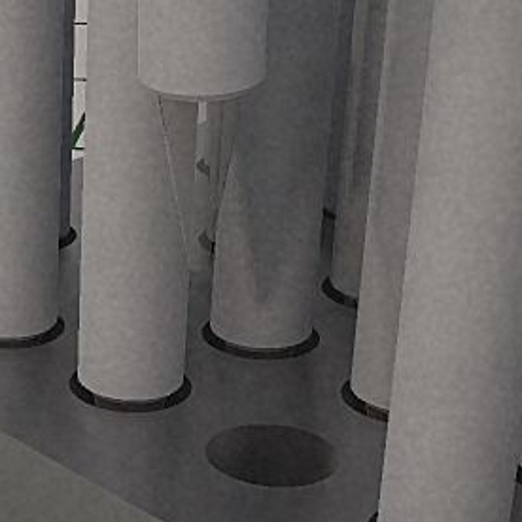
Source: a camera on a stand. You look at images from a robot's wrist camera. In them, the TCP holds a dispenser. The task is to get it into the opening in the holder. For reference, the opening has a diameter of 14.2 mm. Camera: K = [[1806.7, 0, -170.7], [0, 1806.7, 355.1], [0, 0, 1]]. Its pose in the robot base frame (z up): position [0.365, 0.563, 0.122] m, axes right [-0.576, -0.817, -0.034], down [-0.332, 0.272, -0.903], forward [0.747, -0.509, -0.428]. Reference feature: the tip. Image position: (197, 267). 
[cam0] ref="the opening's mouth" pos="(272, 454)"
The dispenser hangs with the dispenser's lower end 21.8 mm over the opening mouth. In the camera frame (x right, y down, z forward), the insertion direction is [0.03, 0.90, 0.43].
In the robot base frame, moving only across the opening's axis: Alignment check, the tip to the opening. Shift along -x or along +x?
-x

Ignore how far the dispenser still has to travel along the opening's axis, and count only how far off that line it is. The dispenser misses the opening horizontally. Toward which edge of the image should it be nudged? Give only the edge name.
right

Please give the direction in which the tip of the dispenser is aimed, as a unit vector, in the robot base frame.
[0.00, -0.06, -1.00]

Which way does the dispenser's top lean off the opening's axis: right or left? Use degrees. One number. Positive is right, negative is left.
-2

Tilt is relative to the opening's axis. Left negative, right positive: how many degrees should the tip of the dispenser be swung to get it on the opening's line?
-2°

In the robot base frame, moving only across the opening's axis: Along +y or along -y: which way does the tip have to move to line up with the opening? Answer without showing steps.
-y

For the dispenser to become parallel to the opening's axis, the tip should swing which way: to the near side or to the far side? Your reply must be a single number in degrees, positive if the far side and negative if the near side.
-3

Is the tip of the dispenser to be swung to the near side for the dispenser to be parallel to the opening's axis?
yes

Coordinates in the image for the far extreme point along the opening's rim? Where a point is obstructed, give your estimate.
(272, 424)

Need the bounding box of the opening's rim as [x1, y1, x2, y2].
[205, 424, 340, 487]

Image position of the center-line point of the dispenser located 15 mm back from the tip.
(200, 130)

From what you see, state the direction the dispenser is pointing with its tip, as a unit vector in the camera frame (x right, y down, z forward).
[0.08, 0.89, 0.46]

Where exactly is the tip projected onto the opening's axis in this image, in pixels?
(287, 267)

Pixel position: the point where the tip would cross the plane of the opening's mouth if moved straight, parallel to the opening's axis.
(187, 453)
